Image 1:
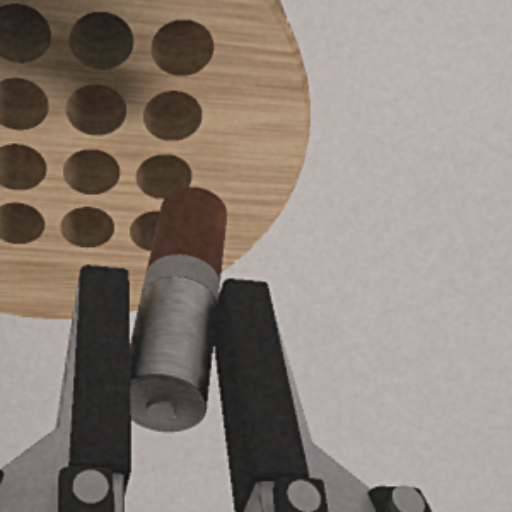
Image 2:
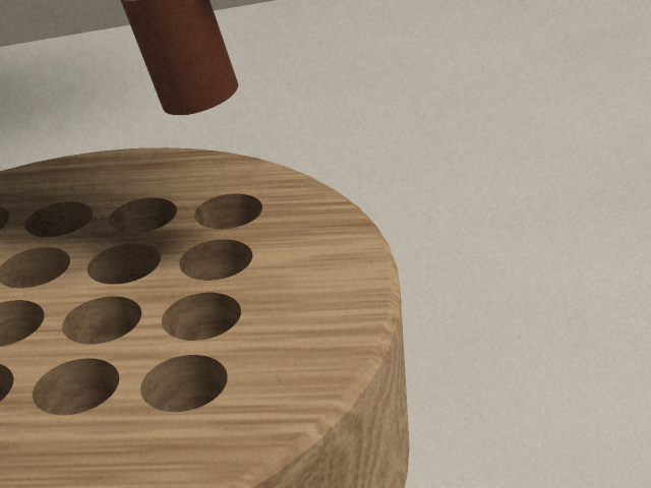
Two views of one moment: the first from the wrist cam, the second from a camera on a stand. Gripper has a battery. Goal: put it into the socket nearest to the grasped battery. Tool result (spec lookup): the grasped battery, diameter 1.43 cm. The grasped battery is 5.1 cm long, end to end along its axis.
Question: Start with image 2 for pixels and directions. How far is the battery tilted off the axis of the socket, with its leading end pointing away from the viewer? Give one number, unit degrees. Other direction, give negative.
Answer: -2.6

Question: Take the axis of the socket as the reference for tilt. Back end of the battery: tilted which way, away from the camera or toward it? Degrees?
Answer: Away from the camera, 2.6°

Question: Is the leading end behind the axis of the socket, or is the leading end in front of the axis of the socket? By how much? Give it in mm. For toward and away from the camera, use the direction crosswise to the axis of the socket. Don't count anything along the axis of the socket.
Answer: 1.8 mm in front

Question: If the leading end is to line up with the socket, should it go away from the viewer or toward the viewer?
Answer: away

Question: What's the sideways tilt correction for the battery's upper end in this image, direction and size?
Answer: Right, 10.0°

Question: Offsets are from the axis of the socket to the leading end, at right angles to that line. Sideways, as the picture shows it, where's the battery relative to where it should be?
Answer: Too far right

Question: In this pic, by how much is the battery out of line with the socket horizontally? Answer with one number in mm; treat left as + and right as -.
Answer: -2.4 mm
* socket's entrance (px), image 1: (172, 116)
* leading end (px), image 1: (193, 212)
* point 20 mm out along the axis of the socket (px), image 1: (177, 163)
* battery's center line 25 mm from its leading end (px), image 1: (180, 295)
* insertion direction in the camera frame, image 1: [-0.07, -0.59, 0.80]
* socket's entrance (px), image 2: (215, 259)
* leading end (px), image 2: (201, 97)
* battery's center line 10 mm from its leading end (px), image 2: (182, 46)
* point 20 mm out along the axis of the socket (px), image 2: (200, 171)
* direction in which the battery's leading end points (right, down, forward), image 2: [0.26, 0.82, 0.51]
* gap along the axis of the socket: 35.7 mm
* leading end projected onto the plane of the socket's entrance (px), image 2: (228, 262)
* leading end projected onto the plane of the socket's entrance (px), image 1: (183, 121)
